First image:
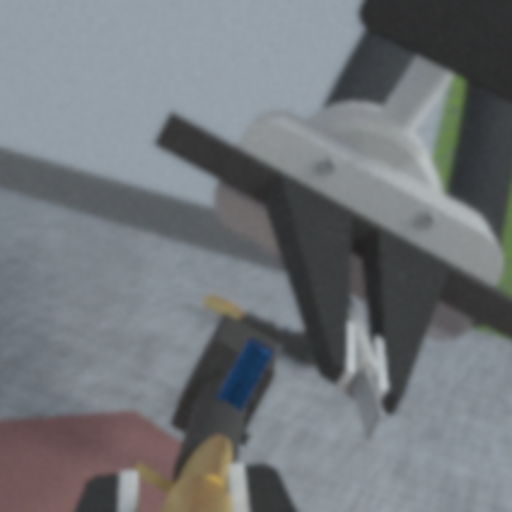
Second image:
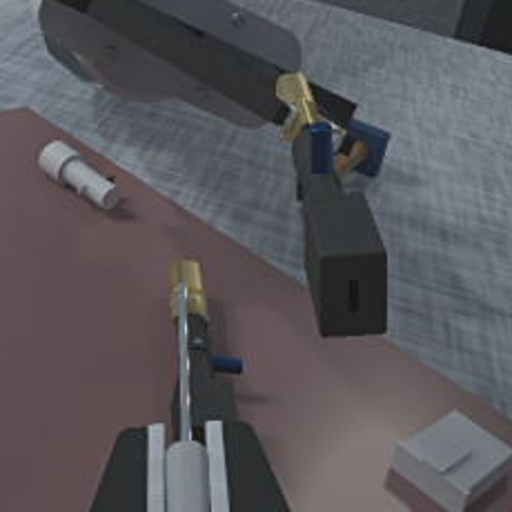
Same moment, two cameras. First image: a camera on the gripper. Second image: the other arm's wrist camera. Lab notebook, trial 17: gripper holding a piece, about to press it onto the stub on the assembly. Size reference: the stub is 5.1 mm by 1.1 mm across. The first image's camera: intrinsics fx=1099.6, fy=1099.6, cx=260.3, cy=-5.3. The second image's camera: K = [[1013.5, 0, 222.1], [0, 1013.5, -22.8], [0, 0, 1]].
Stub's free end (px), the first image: (375, 426)
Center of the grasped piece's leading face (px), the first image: (230, 365)
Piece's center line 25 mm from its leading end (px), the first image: (219, 410)
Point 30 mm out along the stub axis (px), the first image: (393, 488)
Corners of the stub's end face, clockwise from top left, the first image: (379, 411), (385, 414), (371, 442), (364, 439)
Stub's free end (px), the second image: (182, 296)
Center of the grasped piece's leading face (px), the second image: (353, 296)
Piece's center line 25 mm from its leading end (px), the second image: (328, 214)
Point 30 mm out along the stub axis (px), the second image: (179, 193)
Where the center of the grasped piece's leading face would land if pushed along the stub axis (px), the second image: (355, 302)
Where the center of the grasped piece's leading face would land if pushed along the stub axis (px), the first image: (231, 363)
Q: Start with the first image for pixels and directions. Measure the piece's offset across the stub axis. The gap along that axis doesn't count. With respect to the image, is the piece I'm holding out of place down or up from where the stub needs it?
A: up
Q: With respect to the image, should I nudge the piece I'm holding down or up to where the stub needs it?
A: down
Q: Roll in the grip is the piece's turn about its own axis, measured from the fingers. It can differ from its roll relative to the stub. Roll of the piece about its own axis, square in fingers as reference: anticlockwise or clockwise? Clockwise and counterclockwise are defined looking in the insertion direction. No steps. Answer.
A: Clockwise
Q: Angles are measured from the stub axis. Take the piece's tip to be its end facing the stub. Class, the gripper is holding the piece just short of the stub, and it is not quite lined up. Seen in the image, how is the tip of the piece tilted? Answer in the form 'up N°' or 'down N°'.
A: up 2°
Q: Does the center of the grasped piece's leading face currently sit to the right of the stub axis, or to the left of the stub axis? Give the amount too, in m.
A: 0.0238 m left
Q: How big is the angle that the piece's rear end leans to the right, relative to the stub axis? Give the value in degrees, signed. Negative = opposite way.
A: -1
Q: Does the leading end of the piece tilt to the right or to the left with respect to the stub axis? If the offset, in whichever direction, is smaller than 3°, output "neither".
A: neither
